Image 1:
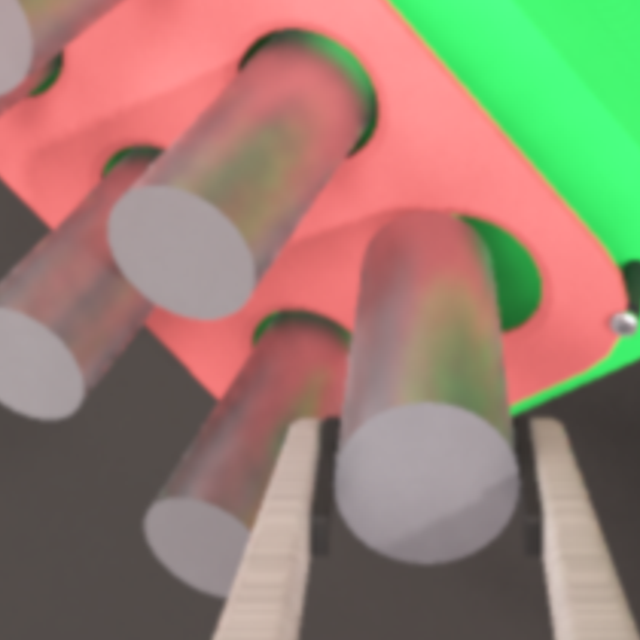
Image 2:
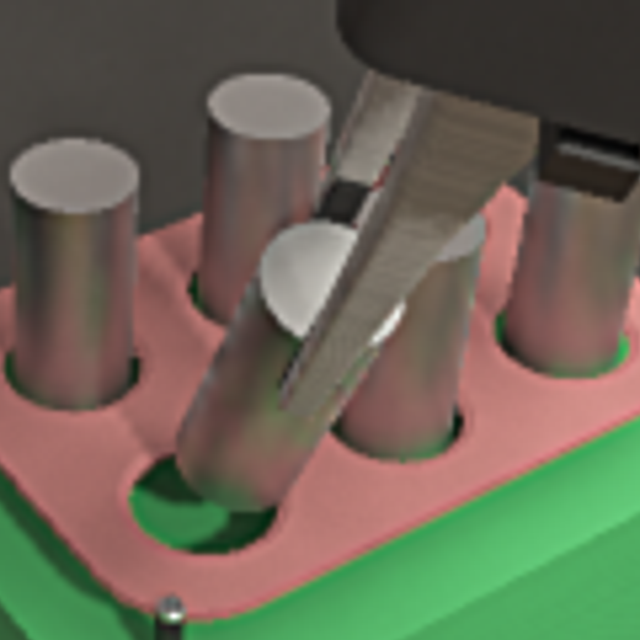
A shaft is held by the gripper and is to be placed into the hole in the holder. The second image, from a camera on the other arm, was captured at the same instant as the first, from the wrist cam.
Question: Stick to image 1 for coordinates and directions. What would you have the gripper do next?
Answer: Swing the shaft's rear end 12 degrees left and 19 degrees away from the camera, pivoting on its tip. Move the shaft 7.0 mm right and 2.7 mm away from the camera. Then push it straight in.
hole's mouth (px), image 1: (468, 280)
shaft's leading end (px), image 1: (426, 272)
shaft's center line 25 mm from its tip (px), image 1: (426, 348)
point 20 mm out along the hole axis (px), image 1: (433, 358)
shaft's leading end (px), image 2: (237, 453)
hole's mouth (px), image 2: (204, 496)
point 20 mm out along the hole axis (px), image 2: (210, 411)
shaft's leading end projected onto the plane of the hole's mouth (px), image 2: (235, 477)
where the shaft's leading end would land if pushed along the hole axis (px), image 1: (436, 251)
